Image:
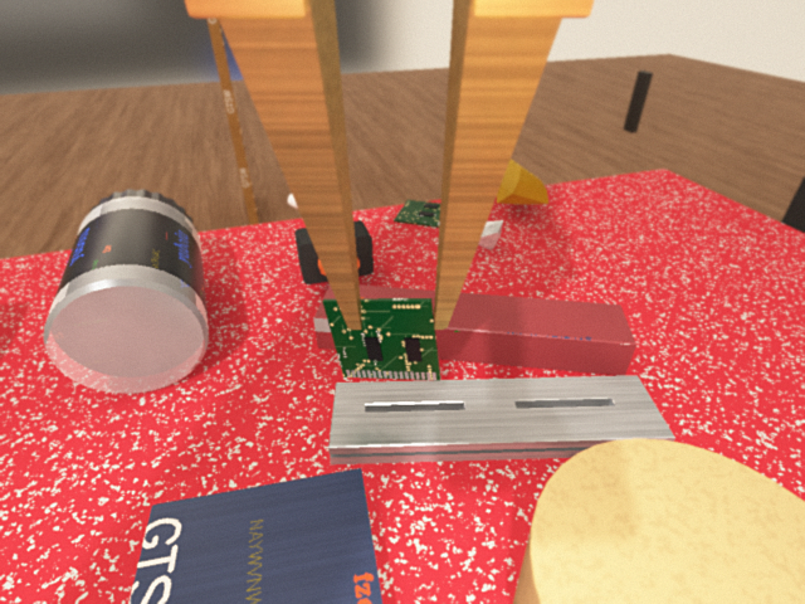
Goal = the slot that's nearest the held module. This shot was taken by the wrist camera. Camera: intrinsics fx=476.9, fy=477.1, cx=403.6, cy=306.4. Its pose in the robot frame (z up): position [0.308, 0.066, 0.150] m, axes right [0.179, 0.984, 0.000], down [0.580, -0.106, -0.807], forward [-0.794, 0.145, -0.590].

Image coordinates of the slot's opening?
(415, 406)
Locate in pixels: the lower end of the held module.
(391, 377)
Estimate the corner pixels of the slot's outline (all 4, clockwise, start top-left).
(365, 404), (464, 401), (465, 409), (365, 411)
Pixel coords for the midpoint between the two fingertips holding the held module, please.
(397, 324)
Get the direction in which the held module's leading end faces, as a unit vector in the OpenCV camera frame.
[0.13, 0.80, 0.59]
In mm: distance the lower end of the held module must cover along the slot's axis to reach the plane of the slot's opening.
16.0 mm
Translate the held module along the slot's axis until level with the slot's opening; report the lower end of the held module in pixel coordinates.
(392, 407)
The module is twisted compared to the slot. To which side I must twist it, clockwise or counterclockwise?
Counterclockwise
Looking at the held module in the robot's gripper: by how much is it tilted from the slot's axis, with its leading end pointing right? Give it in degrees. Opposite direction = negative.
7
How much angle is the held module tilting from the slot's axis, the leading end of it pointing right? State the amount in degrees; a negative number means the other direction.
7
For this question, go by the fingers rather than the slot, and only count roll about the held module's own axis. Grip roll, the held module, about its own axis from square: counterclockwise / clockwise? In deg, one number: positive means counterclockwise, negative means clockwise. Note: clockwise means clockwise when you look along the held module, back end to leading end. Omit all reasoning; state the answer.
-10
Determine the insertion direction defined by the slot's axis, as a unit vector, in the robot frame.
[0.00, 0.00, -1.00]
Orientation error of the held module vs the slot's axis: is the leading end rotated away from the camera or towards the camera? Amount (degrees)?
0°
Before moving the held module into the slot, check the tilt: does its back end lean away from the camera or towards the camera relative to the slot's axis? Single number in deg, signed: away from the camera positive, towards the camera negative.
0
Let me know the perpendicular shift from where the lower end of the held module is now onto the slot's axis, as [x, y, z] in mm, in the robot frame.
[1.3, 8.9, 0.0]
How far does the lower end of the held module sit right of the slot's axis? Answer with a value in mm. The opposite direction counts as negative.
-9.0
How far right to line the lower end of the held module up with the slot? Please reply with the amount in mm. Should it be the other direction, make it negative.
9.0
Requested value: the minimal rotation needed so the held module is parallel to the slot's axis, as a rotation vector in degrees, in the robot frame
[-7, 1, 0]
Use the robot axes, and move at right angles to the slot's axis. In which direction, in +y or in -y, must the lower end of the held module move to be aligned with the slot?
+y
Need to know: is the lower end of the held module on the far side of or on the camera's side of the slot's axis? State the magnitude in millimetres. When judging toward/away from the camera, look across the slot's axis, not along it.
0.3 mm to the camera's side
